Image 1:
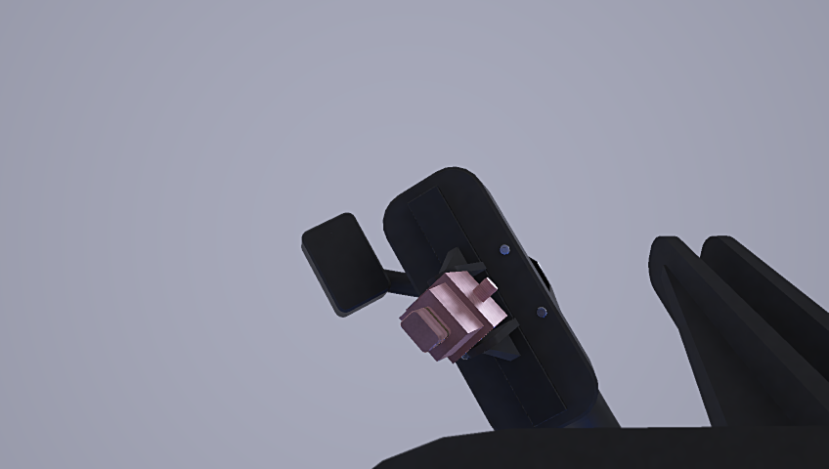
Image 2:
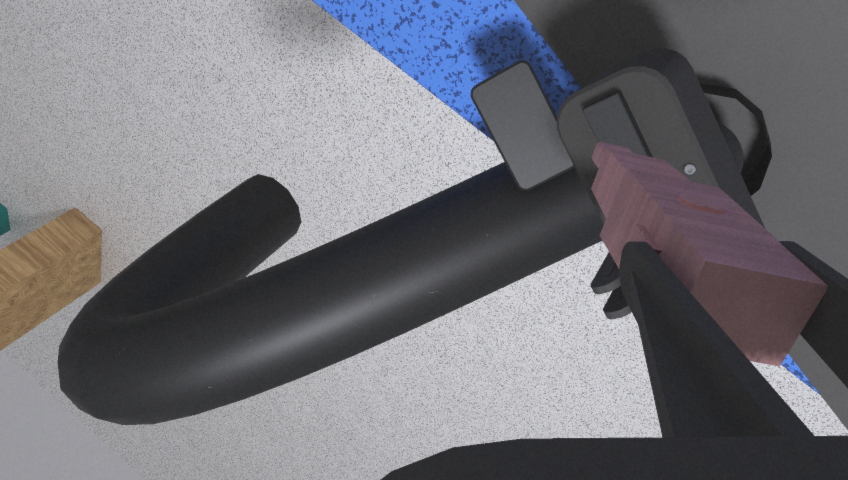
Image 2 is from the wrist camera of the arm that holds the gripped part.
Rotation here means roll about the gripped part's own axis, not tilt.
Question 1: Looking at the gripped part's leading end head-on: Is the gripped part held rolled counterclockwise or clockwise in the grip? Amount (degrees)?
counterclockwise, 13 degrees
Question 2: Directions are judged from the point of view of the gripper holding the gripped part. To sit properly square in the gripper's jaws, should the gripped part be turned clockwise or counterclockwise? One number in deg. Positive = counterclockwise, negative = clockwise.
13
